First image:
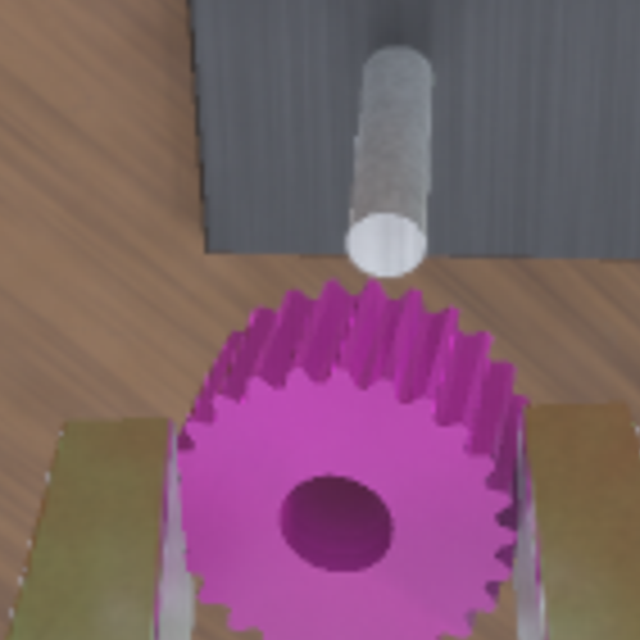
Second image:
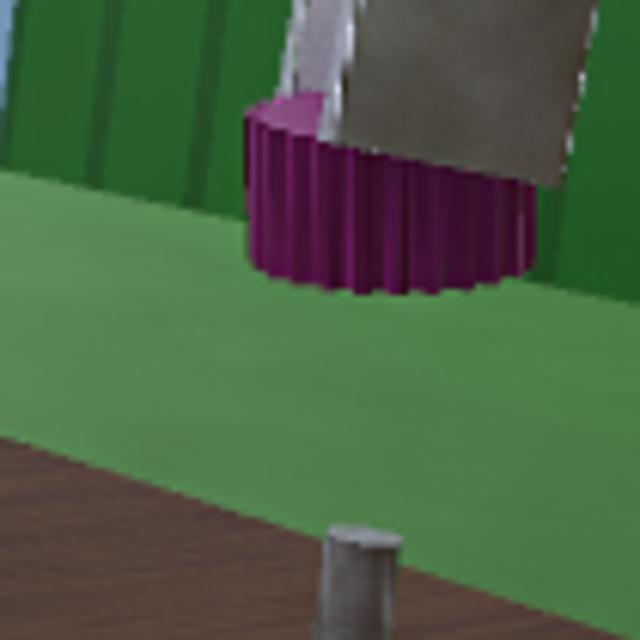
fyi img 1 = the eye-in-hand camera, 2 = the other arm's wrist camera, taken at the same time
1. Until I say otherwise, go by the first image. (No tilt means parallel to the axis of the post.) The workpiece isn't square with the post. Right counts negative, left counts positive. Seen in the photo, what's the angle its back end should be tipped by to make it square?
-8°

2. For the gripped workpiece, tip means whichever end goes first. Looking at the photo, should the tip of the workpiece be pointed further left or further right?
It should be pointed further left.

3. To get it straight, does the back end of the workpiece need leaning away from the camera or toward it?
Away from the camera

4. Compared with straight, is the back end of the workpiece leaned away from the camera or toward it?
Toward the camera

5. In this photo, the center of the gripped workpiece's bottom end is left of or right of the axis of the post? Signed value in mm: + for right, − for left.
-0.4
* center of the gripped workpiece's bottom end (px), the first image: x=368, y=427
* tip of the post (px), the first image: x=386, y=245
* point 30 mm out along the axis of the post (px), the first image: x=365, y=542
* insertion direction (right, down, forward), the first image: [0.03, -0.55, 0.84]
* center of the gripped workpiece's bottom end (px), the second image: x=390, y=257
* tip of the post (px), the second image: x=363, y=535
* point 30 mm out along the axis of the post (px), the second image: x=412, y=124
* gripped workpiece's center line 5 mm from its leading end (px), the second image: x=389, y=190
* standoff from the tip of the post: 20.2 mm
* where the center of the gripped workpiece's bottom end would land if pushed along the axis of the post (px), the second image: x=357, y=535
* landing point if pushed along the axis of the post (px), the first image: x=381, y=239
